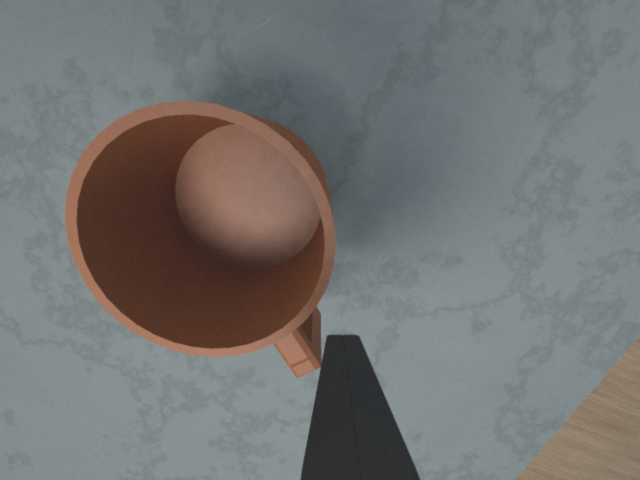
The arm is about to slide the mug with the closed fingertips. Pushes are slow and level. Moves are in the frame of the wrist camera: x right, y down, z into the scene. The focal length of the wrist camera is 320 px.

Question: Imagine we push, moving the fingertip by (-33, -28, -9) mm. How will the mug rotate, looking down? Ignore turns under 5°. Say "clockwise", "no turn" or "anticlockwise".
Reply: no turn

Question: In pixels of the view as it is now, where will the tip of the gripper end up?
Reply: (254, 272)

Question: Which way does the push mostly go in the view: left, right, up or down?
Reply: left
